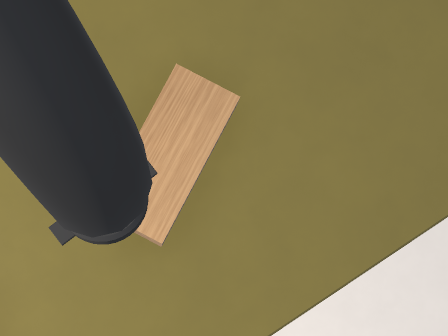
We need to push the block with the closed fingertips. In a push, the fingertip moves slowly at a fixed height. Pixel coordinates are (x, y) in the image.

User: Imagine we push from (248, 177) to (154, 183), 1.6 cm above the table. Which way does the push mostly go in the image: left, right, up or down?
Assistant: left

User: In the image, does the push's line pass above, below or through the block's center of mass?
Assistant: Below it

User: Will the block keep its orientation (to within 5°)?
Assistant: No.
